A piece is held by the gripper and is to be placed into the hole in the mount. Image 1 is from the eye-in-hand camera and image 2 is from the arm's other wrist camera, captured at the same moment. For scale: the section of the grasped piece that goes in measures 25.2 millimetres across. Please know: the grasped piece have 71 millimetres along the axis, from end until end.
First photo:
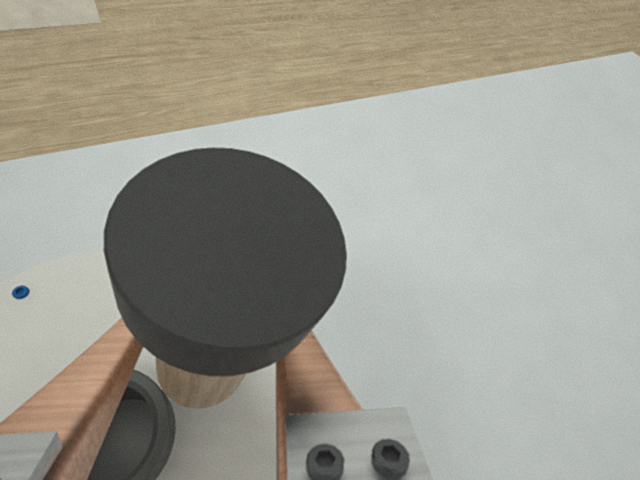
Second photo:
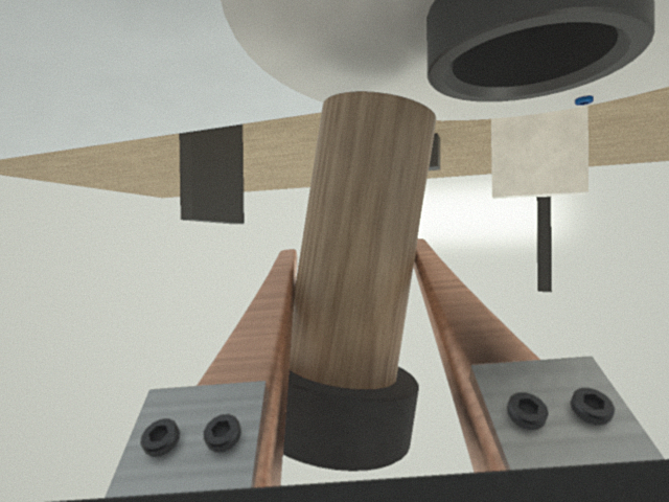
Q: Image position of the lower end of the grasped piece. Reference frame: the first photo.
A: [202, 362]
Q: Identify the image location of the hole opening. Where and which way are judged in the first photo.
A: [98, 434]
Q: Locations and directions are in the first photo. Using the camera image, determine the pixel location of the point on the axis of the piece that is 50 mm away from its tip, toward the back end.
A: [222, 290]
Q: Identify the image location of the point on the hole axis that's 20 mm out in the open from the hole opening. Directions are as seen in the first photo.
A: [69, 423]
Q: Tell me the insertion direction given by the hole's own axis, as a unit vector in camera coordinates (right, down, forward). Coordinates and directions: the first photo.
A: [-0.15, 0.53, 0.83]
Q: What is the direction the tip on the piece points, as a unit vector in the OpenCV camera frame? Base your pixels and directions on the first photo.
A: [-0.31, 0.52, 0.79]
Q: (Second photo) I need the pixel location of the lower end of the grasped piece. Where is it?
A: [378, 114]
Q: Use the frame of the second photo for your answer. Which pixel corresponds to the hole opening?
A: [528, 67]
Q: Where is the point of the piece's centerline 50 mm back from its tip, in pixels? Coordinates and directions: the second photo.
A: [344, 337]
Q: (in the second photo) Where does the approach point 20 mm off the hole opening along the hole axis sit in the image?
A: [529, 180]
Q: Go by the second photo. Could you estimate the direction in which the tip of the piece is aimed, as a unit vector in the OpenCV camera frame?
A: [0.15, -0.99, -0.01]
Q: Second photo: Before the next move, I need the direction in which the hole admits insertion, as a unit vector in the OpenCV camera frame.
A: [-0.01, -1.00, -0.01]
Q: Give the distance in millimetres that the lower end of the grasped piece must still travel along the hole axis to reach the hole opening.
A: 2.2 mm
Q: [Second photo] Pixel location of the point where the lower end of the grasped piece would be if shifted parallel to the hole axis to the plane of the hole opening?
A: [378, 104]
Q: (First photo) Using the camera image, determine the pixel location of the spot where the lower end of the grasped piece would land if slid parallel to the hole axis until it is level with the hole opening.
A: [203, 364]
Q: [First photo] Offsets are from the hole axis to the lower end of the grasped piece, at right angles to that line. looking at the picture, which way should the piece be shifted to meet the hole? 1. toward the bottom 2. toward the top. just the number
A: 1
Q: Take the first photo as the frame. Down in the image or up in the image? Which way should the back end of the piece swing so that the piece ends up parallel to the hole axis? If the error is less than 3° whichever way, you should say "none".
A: none
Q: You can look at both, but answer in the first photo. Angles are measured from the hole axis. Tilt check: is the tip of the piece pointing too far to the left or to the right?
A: left
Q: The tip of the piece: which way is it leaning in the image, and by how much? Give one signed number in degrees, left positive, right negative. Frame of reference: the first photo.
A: 9°
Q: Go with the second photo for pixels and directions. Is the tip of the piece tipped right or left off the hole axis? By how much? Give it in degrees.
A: Right, 9°
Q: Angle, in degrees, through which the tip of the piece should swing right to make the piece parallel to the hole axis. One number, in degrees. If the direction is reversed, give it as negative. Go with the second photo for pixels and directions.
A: -9
